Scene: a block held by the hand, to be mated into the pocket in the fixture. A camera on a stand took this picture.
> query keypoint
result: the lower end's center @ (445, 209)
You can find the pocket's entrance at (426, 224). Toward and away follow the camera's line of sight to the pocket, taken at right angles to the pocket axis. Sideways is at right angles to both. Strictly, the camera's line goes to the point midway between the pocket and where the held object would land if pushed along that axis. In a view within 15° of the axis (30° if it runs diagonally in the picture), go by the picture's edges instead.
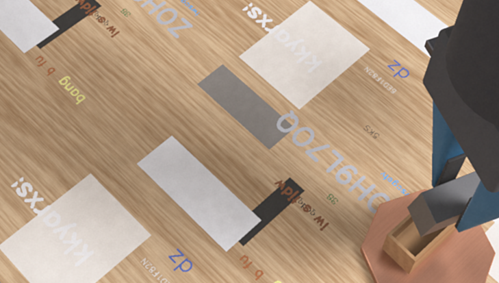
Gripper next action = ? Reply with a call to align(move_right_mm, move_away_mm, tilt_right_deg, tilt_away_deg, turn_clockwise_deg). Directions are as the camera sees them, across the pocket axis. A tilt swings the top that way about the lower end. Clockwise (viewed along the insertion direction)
align(-5.7, 0.2, -7, 9, -20)
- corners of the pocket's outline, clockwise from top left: (391, 234), (436, 193), (460, 214), (415, 257)
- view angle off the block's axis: 20°
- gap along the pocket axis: 27.2 mm
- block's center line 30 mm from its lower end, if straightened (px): (457, 185)
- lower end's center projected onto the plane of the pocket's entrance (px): (435, 229)
